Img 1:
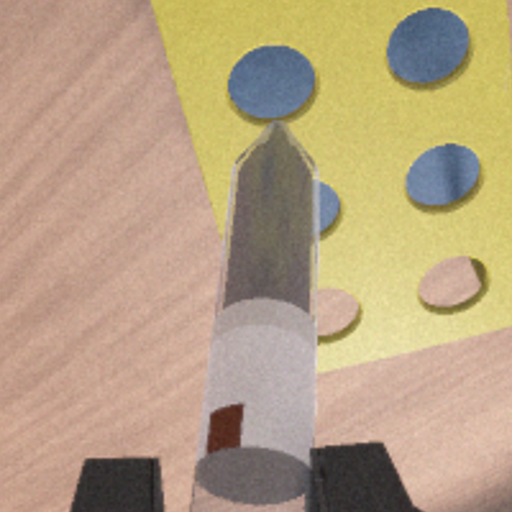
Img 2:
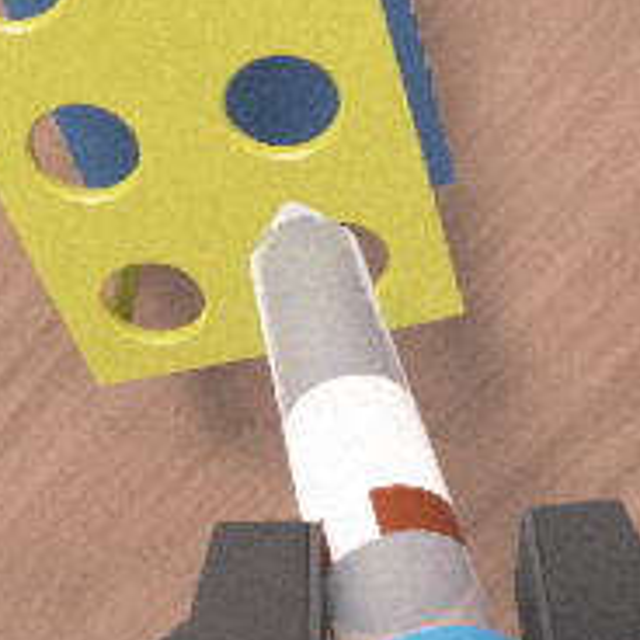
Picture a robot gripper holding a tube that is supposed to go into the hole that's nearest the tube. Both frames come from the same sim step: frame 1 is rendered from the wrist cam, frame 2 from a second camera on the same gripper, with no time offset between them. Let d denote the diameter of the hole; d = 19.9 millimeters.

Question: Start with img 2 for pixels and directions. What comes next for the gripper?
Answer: Swing the tube's tail end 8 deg to the left and 7 deg away from the viewer, pivoting on its tip. Move the tube 2.1 mm to the left and 3.6 mm toward the viewer. Then guide it straight in.
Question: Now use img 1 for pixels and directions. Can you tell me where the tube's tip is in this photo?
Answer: [278, 128]
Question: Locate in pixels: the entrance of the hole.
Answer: [272, 86]
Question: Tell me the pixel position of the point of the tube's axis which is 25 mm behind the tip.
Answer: [272, 215]
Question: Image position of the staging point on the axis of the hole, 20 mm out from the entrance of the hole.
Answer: [283, 132]
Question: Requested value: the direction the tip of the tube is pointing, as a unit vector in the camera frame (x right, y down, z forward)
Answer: [0.10, -0.62, 0.78]
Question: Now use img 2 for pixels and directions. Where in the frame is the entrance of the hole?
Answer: [282, 108]
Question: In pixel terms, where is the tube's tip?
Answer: [292, 213]
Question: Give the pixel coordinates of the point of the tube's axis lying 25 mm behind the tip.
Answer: [317, 304]
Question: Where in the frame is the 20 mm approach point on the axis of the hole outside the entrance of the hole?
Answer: [280, 177]
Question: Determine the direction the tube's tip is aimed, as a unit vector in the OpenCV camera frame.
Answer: [-0.20, -0.41, 0.89]
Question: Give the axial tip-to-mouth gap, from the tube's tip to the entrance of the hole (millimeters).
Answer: 24.5
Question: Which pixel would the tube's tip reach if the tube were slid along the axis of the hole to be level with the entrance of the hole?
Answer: [294, 126]
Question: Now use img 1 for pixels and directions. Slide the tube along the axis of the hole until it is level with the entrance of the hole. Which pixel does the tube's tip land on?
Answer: [264, 71]
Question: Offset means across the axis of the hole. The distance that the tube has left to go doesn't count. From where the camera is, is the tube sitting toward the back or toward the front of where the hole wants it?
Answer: front
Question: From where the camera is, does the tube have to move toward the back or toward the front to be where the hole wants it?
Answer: back
